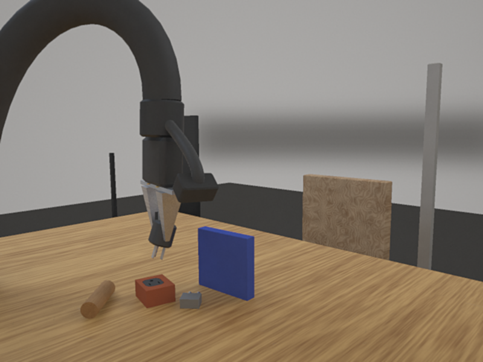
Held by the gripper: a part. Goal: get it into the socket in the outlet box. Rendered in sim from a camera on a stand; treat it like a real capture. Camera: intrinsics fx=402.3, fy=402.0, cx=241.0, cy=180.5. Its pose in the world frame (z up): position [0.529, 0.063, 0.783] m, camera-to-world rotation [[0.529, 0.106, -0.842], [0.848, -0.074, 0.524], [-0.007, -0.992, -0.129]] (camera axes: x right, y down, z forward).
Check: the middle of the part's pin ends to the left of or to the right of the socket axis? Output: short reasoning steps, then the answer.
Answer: Leading end at (155, 257), socket at (153, 282)
Gap along the axis ≈ 33.0 mm
Pushed straight in, it lands at (156, 281)
Its miss has a component of 3.3 px to the right
Scale that way ≈ 0.75 px/mm
Offset = 3.3 / 0.75 = 4.4 mm
Answer: right

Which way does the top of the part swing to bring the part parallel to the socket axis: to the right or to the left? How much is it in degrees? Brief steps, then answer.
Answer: Leading end at (155, 257)
30 mm back along its center line: (161, 236)
If it were straight, that would be at (154, 236)
The difference has a component of 7.0 px to the right
At about 0.75 px/mm, that's 7.0 / 0.75 = 9.3 mm
Its top leans asin(9.3 / 30) = 18° that way, so its leading end points to the left
Answer: 18° left

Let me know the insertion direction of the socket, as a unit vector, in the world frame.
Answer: [0.00, 0.00, -1.00]

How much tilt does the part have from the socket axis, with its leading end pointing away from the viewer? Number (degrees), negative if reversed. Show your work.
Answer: If it were straight, the part would be seen about 72° from end-on
It's seen about 80° from end-on
Its top leans 80 - 72 = 8° away from the viewer, so its leading end points toward the viewer
Answer: -8

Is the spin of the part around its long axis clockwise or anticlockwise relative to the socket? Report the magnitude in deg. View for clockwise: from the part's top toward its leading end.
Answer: Unclear from this view: somewhere between 27° clockwise and 11° anticlockwise. A closer look or another angle would help.

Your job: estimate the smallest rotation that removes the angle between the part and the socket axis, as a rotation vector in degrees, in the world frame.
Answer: [19, 0, 0]

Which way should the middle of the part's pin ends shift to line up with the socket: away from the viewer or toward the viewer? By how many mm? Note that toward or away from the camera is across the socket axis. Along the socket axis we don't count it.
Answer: Unclear from this view: probably between 7.0 mm toward and 9.0 mm away. A closer look or another angle would help.
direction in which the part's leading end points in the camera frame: [-0.27, 0.96, -0.06]
